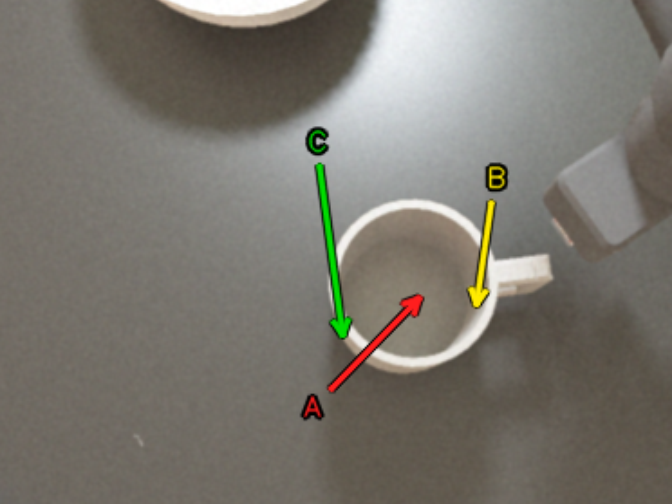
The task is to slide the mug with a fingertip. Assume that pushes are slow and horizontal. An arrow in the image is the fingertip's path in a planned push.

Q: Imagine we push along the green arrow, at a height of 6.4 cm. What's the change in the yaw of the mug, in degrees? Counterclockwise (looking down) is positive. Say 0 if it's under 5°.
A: 36
